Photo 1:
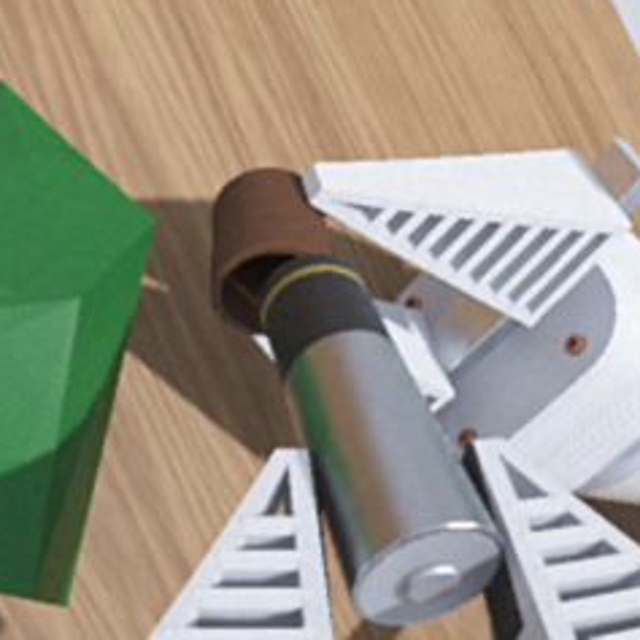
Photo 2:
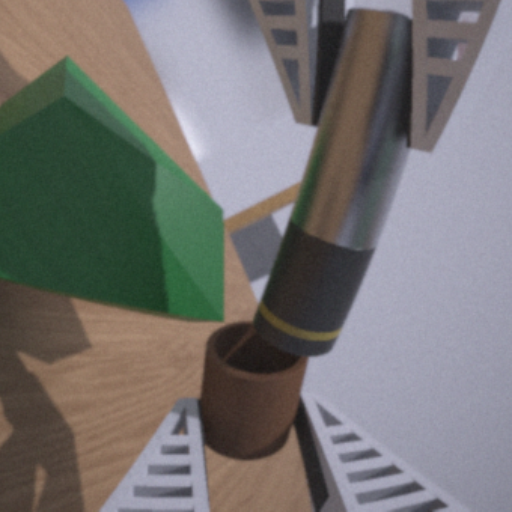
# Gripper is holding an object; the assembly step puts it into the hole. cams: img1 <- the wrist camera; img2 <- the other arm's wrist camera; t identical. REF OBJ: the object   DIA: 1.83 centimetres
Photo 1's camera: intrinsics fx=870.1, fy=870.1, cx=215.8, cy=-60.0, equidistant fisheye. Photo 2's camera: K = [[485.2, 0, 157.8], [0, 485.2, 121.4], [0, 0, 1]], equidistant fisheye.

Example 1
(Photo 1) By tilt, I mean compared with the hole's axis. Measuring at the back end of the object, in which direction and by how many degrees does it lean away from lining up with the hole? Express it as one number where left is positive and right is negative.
-8.1°

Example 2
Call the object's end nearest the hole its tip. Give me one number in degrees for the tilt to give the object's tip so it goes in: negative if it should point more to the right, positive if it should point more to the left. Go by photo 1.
-8.1°

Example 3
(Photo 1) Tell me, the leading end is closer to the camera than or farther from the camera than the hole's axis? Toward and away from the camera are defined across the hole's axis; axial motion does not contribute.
closer

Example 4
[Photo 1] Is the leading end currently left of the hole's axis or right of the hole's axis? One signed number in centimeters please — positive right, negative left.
+0.63

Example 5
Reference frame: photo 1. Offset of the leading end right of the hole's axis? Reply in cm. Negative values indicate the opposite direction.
+0.63

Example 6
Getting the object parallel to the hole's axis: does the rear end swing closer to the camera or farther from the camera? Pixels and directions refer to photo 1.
farther

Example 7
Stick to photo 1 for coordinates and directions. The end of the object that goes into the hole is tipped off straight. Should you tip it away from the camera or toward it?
toward
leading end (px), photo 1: (310,298)
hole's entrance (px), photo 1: (274,293)
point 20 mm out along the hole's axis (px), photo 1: (279,371)
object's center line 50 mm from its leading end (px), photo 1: (394,495)
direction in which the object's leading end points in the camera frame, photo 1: [-0.12, -0.15, 0.98]
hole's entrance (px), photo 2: (258,347)
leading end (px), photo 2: (293,332)
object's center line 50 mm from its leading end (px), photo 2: (375,99)
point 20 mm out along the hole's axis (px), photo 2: (270,266)
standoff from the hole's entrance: 0.56 cm
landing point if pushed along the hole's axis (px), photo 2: (289,353)
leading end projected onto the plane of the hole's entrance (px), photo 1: (308,277)
